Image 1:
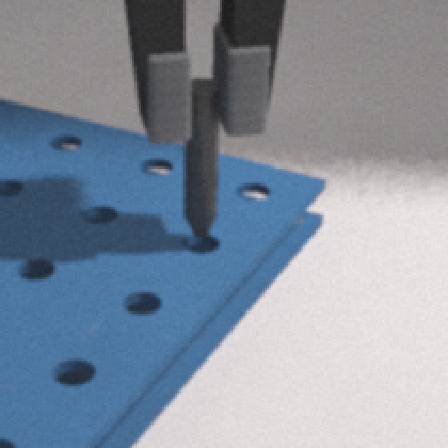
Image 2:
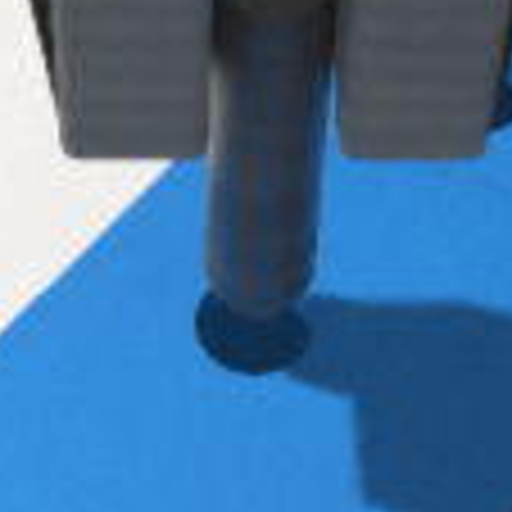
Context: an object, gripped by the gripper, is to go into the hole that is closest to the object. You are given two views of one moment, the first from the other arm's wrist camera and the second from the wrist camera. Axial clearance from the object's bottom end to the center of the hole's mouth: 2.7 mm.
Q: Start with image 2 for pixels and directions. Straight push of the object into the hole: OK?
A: Yes. It's lined up and straight, so slide it straight in.
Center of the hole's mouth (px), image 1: x=201, y=243
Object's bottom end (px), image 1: x=200, y=232
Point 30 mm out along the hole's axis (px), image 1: x=202, y=112
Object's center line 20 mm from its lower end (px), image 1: x=201, y=146
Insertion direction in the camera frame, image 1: [0.01, 0.87, 0.50]
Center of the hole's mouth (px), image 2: x=254, y=323
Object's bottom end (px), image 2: x=257, y=299
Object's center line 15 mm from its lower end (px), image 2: x=264, y=164
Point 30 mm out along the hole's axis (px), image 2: x=268, y=40
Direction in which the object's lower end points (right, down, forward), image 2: [0.00, 0.61, 0.79]
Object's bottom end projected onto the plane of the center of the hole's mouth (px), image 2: x=256, y=322
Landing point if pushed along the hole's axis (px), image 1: x=200, y=243
